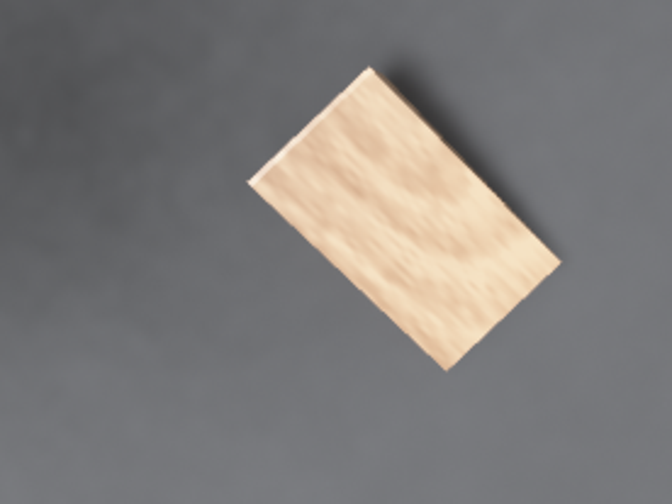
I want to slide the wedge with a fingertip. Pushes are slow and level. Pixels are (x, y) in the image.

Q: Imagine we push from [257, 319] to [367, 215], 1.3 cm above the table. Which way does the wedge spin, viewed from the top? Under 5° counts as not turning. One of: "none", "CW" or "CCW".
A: none
